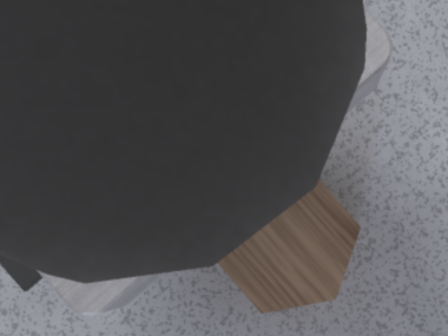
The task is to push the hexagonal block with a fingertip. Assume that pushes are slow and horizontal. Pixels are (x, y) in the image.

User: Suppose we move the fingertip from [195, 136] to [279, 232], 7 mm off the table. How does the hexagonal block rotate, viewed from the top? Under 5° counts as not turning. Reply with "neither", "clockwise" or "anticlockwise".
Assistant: neither
